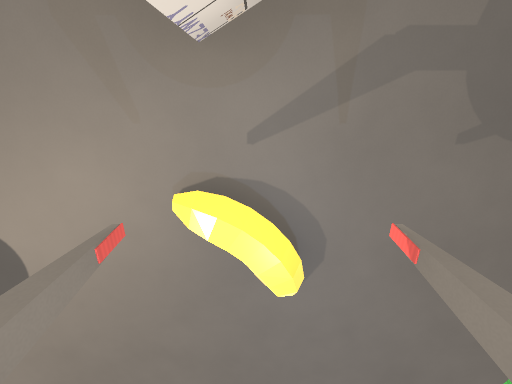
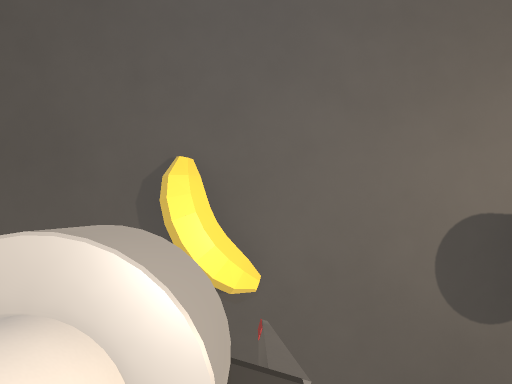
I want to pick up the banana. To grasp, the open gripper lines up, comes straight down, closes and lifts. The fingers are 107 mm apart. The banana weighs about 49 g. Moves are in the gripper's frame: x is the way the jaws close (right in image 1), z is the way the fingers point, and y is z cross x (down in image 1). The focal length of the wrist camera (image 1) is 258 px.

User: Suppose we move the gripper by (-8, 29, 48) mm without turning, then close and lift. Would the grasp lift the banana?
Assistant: Yes.

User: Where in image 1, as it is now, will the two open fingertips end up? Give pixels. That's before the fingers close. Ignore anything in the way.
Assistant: (157, 231) and (330, 231)

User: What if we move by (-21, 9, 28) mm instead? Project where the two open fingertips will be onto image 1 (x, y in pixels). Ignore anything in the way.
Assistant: (113, 216) and (320, 216)

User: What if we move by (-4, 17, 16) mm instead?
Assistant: (138, 243) and (359, 243)

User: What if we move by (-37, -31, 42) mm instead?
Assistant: (79, 134) and (290, 134)

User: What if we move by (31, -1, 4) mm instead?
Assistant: (201, 222) and (459, 223)

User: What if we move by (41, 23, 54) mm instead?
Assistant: (237, 218) and (408, 218)

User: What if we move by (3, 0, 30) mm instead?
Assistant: (158, 199) and (367, 199)
